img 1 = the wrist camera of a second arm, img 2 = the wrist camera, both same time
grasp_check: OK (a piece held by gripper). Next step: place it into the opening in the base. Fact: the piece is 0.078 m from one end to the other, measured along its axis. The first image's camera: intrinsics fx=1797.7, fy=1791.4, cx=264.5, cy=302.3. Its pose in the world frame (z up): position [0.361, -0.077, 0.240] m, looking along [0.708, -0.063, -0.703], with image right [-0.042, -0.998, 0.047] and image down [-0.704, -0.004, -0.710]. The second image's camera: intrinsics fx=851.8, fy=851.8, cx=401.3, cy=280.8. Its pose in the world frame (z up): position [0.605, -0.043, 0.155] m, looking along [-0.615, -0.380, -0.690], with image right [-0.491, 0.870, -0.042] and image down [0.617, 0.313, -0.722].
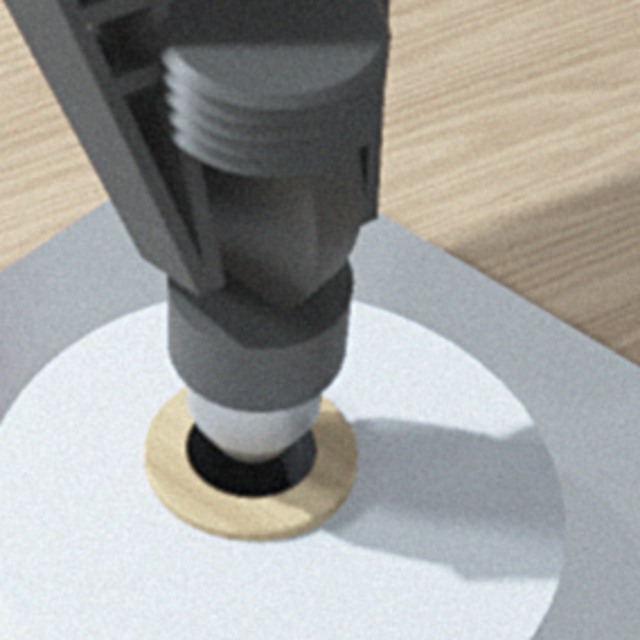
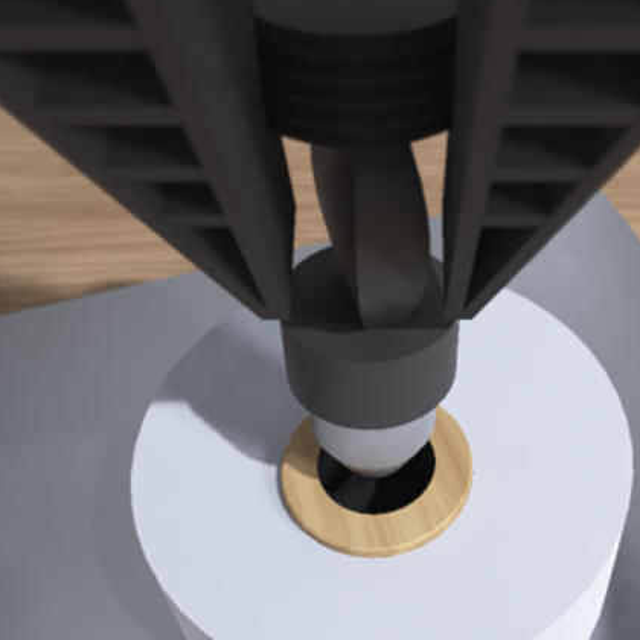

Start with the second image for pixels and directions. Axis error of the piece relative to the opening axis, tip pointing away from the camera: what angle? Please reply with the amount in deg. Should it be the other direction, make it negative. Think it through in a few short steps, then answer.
Tip at (374, 449)
50 mm back along its center line: (366, 202)
If it were straight, that would be at (348, 214)
The difference has a component of 10.5 px away from the camera
At about 4.99 px/mm, that's 10.5 / 4.99 = 2.1 mm
Its upper end leans asin(2.1 / 50) = 2° that way, so its tip points towards the camera
Final answer: -2
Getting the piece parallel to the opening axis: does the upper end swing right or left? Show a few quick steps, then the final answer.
Tip at (374, 449)
50 mm back along its center line: (366, 202)
If it were straight, that would be at (348, 214)
The difference has a component of 18.6 px right
At about 7.98 px/mm, that's 18.6 / 7.98 = 2.3 mm
Its upper end leans asin(2.3 / 50) = 3° that way, so its tip points left
Final answer: left
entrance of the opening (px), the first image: (251, 447)
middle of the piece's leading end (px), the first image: (252, 431)
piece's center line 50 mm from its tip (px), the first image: (264, 194)
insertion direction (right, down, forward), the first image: [-0.05, 0.71, 0.70]
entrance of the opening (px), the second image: (376, 462)
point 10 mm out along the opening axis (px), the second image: (372, 425)
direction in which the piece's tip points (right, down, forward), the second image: [0.00, 0.75, 0.66]
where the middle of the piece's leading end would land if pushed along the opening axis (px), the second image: (375, 461)
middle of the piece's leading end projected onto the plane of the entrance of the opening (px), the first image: (251, 447)
